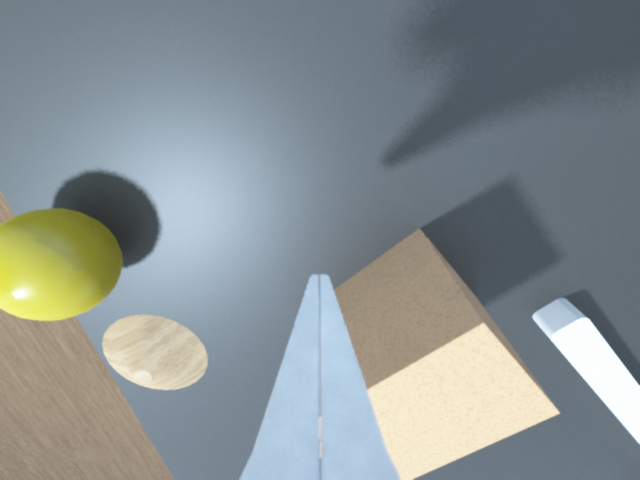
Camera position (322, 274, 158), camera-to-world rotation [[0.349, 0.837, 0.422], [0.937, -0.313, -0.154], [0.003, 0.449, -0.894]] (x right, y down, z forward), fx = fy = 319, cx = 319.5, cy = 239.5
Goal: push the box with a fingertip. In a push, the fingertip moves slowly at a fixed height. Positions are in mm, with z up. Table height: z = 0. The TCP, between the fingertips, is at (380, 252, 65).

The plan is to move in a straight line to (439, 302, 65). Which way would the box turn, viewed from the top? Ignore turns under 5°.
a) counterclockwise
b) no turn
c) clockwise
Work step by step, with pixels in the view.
The push goes from (319, 279) to (488, 359).
In the view, it goes mostly right.
The center of mass is at (399, 353). Projected to the push's height, it's at (413, 401).
The push's line passes above the center of mass.
Pushing right, above the center of mass, turns it clockwise.
Answer: c

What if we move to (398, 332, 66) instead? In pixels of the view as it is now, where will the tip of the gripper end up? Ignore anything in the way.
(564, 253)

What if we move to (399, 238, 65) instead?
(301, 330)

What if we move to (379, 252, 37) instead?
(319, 241)

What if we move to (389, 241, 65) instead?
(300, 309)
